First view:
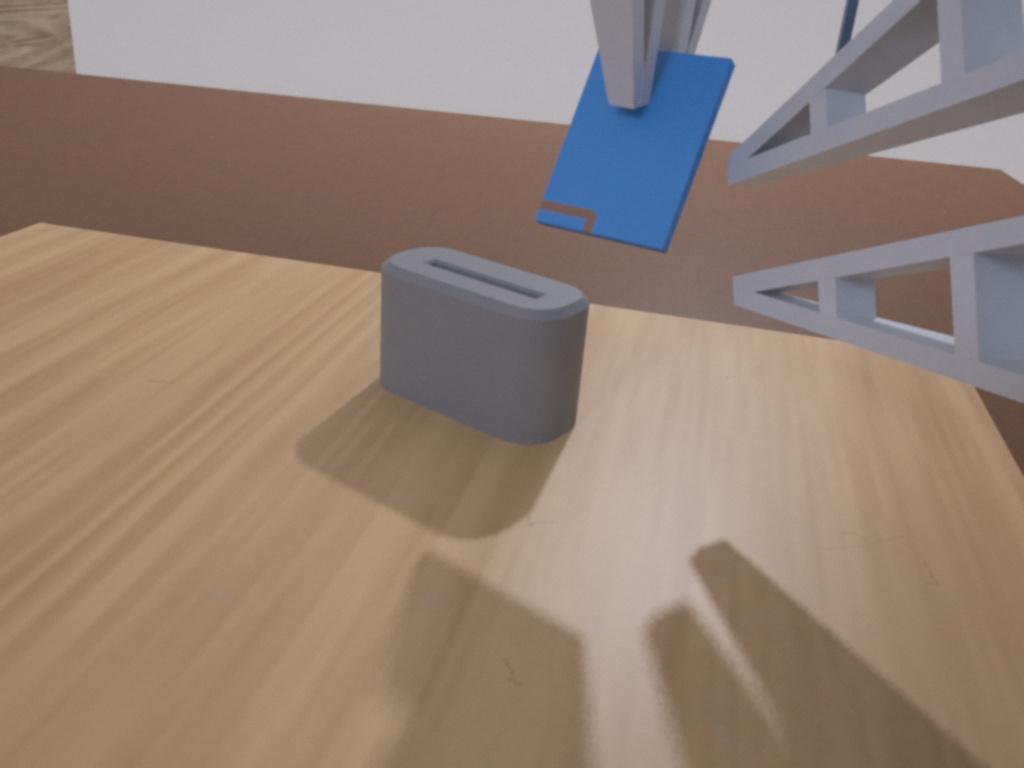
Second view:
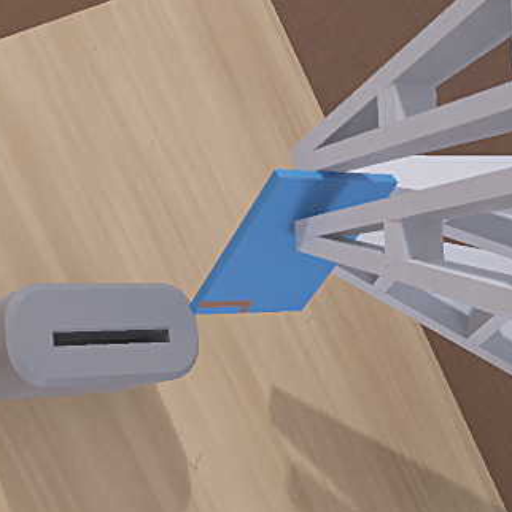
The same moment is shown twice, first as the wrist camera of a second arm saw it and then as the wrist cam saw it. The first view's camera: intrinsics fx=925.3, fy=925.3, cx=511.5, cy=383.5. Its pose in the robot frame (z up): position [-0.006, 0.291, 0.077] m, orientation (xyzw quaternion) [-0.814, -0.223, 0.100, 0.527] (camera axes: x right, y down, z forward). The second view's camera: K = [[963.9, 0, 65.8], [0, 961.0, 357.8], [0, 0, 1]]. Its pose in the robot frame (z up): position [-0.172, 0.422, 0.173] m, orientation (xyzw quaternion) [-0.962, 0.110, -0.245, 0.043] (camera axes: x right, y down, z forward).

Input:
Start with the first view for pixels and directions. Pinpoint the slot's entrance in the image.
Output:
(482, 277)
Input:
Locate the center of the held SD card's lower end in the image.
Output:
(598, 236)
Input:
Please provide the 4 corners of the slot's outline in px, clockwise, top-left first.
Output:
(426, 262), (435, 260), (543, 294), (534, 297)
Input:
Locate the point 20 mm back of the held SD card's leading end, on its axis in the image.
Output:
(640, 122)
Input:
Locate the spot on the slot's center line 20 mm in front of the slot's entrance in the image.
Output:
(490, 164)
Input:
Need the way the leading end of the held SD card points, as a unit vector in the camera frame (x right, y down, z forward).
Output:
[-0.35, 0.94, -0.03]
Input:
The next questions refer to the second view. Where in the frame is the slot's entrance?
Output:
(114, 336)
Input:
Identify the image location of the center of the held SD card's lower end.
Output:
(246, 309)
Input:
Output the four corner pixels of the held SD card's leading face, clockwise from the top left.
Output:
(188, 306), (295, 303), (300, 311), (192, 315)
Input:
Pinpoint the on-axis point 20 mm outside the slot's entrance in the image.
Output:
(177, 317)
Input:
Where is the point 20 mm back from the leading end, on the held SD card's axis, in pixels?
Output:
(301, 230)
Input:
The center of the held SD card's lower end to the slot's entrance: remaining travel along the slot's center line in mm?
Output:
11.9 mm
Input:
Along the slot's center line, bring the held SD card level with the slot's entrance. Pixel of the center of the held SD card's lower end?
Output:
(207, 320)
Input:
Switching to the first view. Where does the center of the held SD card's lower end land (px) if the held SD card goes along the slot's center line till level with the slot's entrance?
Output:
(590, 305)
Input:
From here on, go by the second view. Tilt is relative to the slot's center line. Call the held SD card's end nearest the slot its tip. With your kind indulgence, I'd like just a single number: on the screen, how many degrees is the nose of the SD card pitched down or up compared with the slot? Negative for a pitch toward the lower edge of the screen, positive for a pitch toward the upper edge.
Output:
-30°
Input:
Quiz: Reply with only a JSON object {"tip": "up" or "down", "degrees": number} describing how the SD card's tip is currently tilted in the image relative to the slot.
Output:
{"tip": "down", "degrees": 30}
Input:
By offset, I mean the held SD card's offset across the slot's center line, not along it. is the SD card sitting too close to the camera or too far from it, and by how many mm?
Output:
too far from the camera, 21.0 mm
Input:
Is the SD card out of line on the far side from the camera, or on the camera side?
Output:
On the far side from the camera, 21.0 mm.
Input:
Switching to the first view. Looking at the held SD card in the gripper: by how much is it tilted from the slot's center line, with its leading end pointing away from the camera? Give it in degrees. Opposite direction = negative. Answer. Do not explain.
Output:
-27
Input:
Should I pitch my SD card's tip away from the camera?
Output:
Yes.
